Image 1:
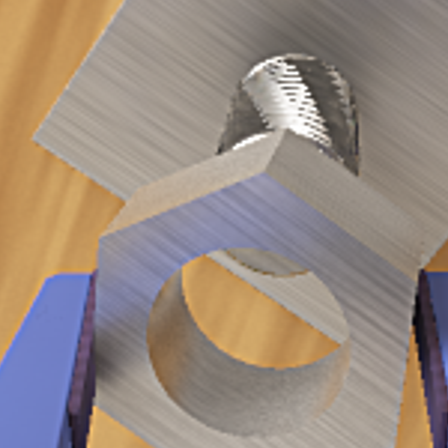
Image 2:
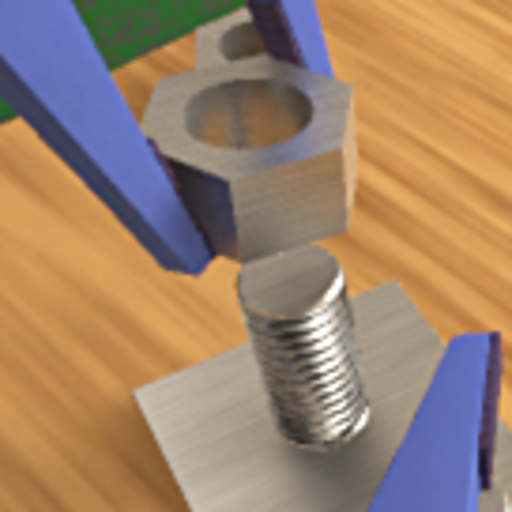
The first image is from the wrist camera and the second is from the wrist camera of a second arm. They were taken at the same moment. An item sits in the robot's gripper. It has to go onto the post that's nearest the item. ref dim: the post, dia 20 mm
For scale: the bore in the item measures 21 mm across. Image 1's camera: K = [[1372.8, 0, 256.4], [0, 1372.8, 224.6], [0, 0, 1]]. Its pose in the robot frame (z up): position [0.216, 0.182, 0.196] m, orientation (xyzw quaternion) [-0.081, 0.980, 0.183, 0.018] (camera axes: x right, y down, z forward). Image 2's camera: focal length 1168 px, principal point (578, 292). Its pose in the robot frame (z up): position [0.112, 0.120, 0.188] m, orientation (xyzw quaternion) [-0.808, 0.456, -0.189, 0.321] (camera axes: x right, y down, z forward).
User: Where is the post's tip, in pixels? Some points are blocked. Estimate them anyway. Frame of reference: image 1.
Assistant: (281, 207)

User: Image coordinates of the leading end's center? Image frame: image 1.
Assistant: (273, 283)

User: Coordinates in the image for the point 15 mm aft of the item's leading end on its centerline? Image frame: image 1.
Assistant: (250, 337)

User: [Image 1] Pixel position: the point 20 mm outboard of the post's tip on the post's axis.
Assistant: (273, 269)

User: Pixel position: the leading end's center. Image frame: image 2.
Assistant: (259, 196)

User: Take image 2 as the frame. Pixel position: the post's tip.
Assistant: (288, 276)

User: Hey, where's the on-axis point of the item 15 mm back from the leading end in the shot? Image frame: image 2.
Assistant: (249, 122)

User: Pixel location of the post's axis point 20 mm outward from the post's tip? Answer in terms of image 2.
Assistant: (269, 194)

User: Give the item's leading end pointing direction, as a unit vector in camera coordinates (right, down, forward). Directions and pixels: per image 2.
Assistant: [-0.07, 0.75, 0.66]

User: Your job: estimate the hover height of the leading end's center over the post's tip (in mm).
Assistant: 19 mm

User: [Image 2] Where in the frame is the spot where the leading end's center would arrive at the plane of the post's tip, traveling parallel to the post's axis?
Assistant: (278, 272)

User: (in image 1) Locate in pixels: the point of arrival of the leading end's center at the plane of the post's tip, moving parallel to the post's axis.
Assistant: (281, 224)

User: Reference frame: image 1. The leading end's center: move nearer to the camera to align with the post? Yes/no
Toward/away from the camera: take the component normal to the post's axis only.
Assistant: yes

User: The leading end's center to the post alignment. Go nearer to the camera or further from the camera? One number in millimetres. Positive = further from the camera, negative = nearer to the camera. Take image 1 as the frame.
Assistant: -2

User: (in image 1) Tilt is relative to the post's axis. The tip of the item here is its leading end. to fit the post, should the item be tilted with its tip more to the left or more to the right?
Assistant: left

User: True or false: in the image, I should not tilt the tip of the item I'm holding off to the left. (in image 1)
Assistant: False
